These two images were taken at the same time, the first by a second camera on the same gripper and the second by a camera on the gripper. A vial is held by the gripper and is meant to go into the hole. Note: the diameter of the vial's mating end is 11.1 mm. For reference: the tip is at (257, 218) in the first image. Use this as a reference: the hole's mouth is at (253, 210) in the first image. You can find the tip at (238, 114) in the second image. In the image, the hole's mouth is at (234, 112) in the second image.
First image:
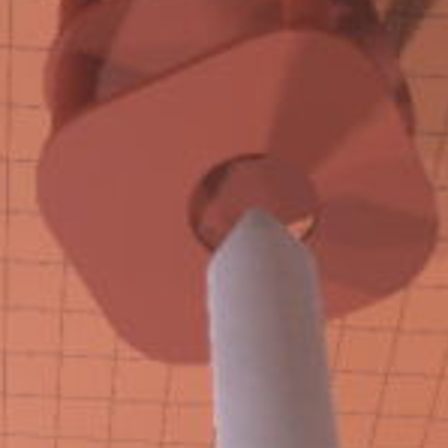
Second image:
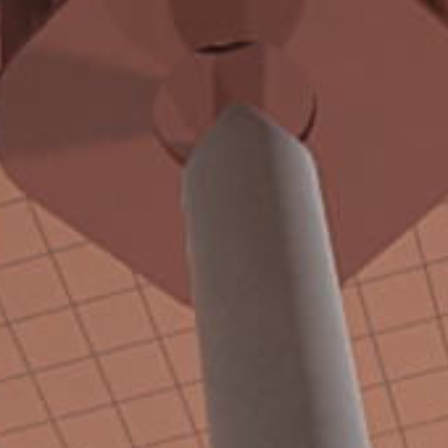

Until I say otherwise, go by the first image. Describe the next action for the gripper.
It's lined up and straight, so slide it straight in.
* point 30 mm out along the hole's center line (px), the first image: (270, 394)
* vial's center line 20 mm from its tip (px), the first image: (268, 336)
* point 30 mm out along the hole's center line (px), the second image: (268, 334)
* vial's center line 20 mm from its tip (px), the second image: (259, 257)
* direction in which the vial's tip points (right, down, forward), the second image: [-0.05, -0.69, 0.72]
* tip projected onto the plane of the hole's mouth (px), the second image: (237, 108)
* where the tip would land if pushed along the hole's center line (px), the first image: (256, 213)
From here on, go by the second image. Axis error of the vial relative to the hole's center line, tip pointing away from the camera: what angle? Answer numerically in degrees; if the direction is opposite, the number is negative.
0
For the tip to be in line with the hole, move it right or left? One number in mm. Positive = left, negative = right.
0.2
